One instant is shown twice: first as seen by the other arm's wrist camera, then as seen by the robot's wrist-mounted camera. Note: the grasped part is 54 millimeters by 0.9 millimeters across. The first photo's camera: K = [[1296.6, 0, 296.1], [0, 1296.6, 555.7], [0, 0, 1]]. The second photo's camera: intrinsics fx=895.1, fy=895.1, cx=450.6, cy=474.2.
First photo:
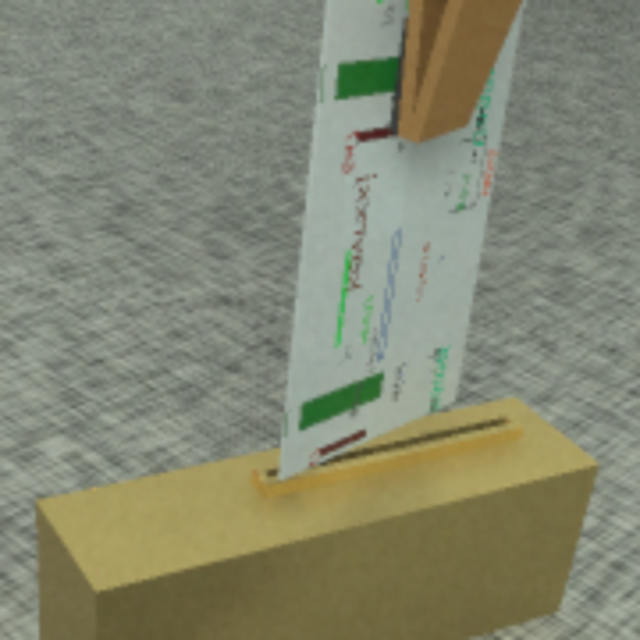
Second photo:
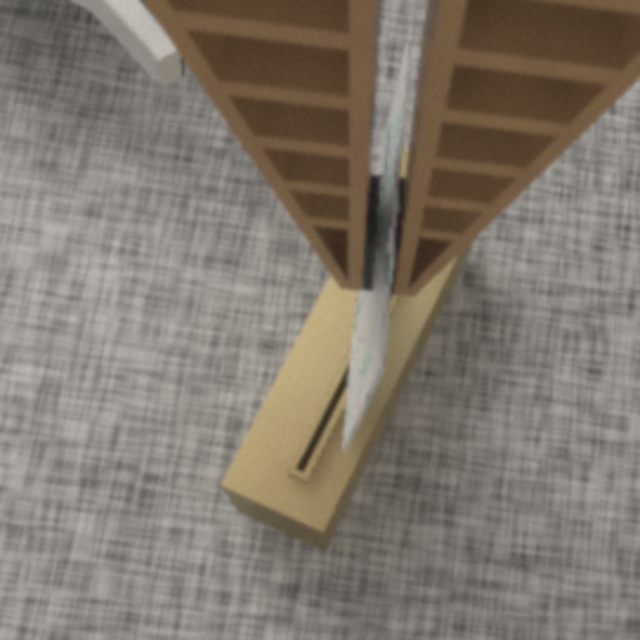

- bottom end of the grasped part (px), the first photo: (373, 437)
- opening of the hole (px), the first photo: (394, 445)
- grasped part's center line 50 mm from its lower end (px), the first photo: (411, 165)
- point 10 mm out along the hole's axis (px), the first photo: (401, 400)
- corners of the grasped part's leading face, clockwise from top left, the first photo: (282, 476), (447, 402), (451, 403), (286, 478)
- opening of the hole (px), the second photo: (347, 374)
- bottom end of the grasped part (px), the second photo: (353, 345)
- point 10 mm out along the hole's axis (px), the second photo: (348, 361)
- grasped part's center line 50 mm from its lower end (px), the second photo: (372, 278)
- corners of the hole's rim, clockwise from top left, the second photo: (389, 282), (397, 286), (303, 472), (295, 468)
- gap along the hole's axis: 4.1 mm
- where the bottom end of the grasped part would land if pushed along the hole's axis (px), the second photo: (353, 350)
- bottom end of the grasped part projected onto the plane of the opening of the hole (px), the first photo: (370, 456)
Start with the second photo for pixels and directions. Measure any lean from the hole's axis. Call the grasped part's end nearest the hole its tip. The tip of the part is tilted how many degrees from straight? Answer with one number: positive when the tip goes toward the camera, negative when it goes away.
-5°
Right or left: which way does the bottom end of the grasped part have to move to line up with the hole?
left
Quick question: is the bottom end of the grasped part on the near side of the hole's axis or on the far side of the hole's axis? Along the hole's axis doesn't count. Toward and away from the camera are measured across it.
far side
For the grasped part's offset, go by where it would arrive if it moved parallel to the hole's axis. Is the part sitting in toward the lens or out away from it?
out
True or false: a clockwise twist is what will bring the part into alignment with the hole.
True
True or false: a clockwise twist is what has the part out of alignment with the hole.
False
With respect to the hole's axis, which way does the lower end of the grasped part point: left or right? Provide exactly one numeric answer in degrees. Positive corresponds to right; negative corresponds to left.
-4
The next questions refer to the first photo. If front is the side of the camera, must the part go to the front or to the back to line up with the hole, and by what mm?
To the back, 5.1 mm.
